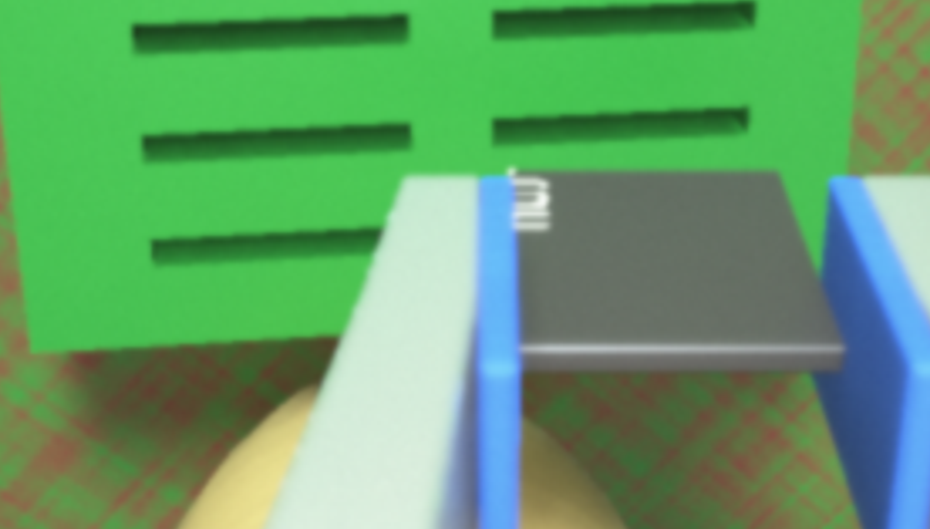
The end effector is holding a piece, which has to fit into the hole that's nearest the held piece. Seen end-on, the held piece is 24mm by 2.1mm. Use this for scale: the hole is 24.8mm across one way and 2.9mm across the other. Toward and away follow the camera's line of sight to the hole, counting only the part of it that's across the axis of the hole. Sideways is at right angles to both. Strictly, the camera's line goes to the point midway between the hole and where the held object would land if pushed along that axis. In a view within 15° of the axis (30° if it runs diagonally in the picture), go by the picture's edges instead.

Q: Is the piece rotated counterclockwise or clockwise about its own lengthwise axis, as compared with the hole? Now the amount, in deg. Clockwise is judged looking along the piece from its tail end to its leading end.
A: 0°

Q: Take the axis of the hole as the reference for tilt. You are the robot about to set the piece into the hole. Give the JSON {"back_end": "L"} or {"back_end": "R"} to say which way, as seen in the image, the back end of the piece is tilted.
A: {"back_end": "L"}

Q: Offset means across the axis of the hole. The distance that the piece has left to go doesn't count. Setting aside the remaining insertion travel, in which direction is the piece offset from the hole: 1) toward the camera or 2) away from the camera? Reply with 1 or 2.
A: 2

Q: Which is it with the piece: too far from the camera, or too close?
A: Too far from the camera, 1 mm.
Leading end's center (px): [643, 179]
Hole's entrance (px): [621, 126]
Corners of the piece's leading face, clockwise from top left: [509, 168], [778, 168], [776, 189], [509, 189]
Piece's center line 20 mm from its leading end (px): [663, 283]
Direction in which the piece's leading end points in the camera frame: [0.00, -0.44, 0.90]
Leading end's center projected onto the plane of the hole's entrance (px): [620, 139]
